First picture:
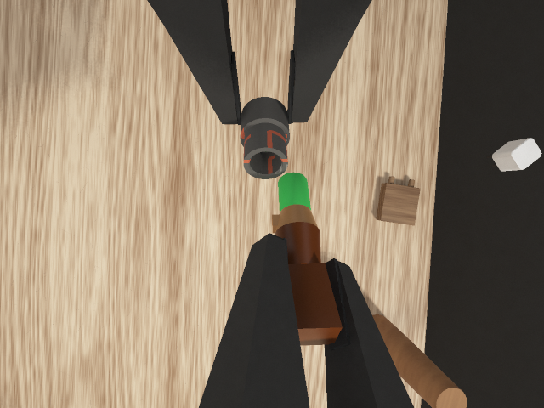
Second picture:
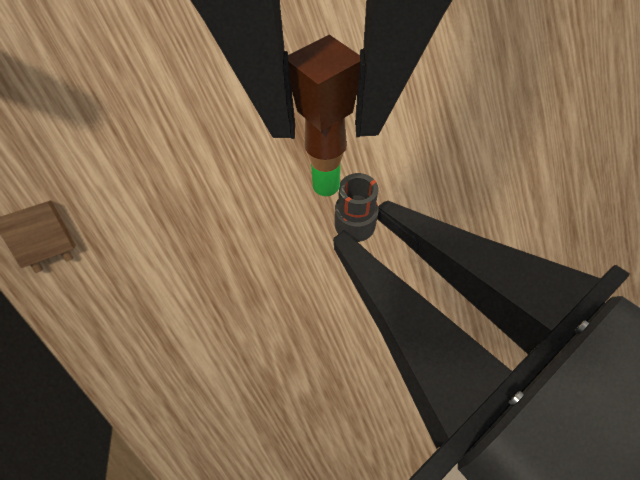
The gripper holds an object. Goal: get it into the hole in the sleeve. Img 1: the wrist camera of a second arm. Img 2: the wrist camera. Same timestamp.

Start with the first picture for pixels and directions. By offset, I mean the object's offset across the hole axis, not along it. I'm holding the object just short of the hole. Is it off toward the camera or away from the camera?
It's off away from the camera.
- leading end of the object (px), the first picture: (292, 181)
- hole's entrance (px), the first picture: (265, 164)
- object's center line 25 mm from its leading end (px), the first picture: (297, 239)
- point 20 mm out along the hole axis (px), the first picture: (266, 209)
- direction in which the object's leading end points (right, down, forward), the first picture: [-0.03, -0.79, 0.61]
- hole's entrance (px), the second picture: (358, 188)
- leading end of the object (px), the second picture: (326, 186)
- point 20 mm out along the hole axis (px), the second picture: (361, 152)
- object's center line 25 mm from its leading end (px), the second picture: (325, 140)
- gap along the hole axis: 1.0 mm
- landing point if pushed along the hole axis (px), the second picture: (326, 187)
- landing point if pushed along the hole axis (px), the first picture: (292, 179)
